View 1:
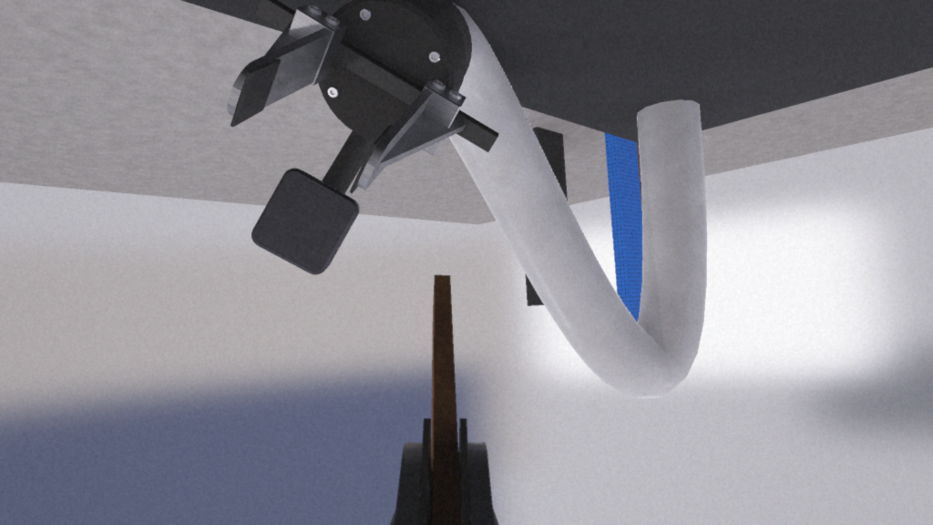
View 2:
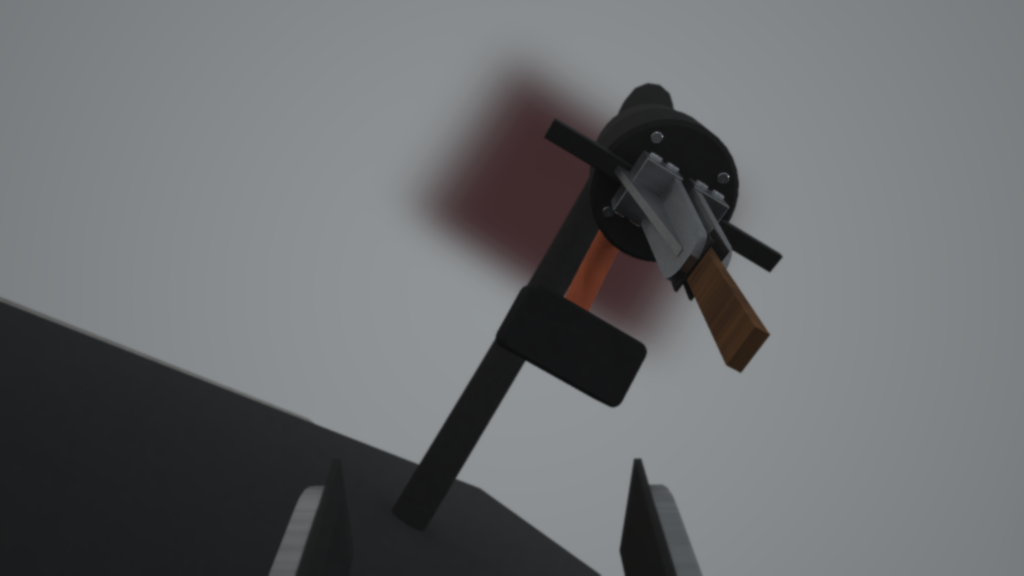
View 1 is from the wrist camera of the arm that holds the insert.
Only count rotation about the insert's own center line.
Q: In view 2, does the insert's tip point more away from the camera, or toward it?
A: Toward
